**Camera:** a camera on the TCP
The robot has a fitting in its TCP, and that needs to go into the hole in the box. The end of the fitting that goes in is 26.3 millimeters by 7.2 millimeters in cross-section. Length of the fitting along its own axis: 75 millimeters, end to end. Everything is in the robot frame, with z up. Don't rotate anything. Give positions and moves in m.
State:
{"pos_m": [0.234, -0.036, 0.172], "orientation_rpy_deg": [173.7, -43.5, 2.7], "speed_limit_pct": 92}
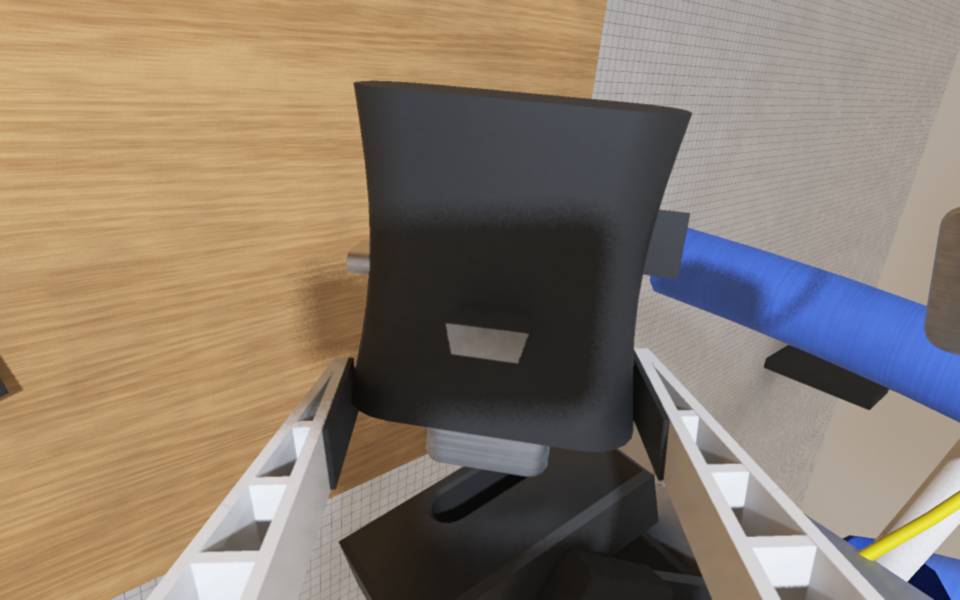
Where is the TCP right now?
[0.234, -0.036, 0.172]

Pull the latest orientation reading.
[173.7, -43.5, 2.7]
